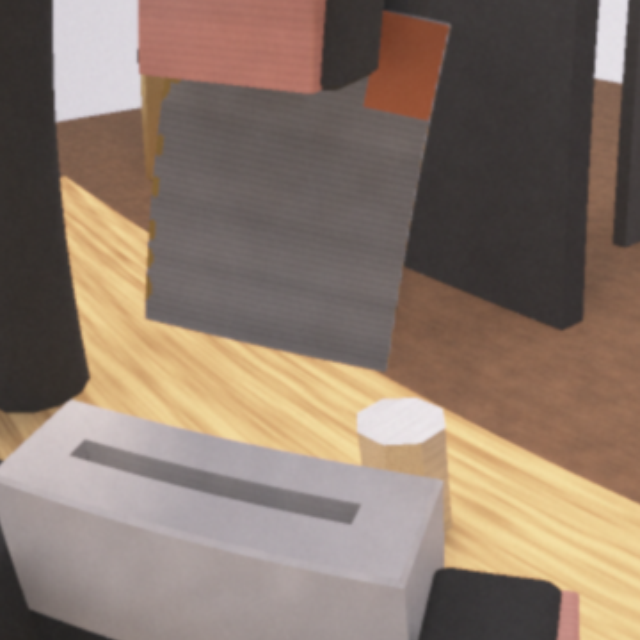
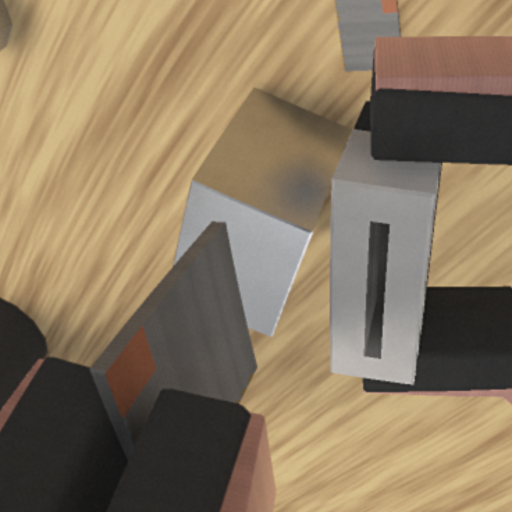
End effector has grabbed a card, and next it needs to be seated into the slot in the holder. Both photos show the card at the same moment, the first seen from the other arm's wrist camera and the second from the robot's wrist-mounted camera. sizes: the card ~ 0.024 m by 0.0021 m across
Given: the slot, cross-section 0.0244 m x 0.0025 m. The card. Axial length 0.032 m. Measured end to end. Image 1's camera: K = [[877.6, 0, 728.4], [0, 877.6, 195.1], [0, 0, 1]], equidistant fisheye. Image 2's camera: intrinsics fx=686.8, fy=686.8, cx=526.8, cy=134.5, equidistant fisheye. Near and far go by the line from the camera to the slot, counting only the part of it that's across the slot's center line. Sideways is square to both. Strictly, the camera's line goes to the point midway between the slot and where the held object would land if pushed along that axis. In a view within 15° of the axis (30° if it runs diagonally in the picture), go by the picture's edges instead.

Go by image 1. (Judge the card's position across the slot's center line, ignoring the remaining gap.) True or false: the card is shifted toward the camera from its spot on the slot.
False

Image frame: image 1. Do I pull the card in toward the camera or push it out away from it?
Pull it in toward the camera, 19 mm.

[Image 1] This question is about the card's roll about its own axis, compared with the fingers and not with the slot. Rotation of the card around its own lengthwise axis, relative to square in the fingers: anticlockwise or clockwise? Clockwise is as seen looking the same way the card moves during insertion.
anticlockwise

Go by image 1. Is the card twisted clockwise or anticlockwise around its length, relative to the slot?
anticlockwise

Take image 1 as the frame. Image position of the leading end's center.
(264, 343)

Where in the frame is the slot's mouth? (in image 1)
(206, 481)

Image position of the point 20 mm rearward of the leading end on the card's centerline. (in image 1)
(289, 133)

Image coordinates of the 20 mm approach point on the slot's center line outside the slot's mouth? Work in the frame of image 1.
(180, 226)

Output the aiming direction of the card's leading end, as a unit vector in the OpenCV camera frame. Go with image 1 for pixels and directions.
[-0.27, 0.94, 0.20]

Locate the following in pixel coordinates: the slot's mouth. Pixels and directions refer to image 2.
(375, 295)

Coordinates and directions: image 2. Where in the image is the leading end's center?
(235, 298)

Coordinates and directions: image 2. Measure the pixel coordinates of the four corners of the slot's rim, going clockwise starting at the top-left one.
(370, 221), (389, 224), (381, 358), (363, 356)

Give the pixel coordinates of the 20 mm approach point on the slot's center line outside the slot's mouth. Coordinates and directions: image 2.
(350, 408)

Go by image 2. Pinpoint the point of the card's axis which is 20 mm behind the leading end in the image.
(176, 389)

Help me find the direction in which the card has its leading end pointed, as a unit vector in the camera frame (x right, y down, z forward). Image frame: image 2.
[0.00, -0.34, 0.94]

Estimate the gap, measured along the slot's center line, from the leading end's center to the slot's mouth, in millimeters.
2 mm

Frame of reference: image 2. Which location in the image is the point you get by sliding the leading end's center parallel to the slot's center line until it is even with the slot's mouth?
(238, 290)

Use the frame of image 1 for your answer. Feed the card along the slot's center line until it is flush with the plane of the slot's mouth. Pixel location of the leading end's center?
(265, 359)
